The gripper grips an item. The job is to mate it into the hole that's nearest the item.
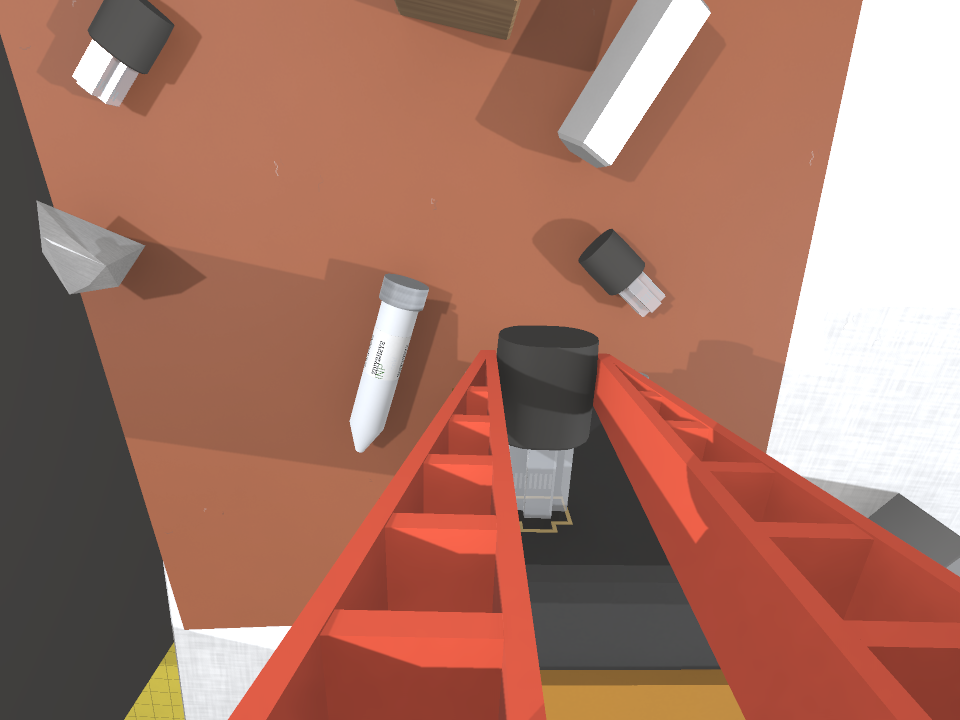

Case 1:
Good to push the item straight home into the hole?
Yes. It's lined up and straight, so guide it straight in.

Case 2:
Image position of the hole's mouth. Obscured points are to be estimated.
(533, 509)

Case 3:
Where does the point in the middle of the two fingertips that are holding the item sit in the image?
(543, 374)

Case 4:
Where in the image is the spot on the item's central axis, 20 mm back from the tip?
(542, 408)

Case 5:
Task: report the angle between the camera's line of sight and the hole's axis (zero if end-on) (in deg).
53°

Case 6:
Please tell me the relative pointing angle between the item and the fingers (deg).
90°

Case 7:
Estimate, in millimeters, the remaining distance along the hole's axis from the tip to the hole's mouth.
2.2 mm

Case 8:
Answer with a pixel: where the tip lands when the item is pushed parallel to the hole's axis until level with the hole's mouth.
(533, 509)

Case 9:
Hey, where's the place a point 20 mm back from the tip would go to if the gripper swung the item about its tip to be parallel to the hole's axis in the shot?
(542, 408)
